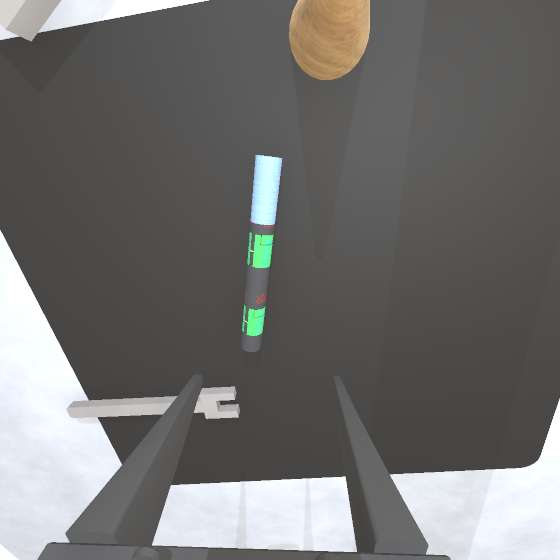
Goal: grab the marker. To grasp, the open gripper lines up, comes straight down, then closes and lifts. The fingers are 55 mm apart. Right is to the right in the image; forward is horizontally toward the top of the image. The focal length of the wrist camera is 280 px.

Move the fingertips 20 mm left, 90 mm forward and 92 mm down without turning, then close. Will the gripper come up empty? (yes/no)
yes
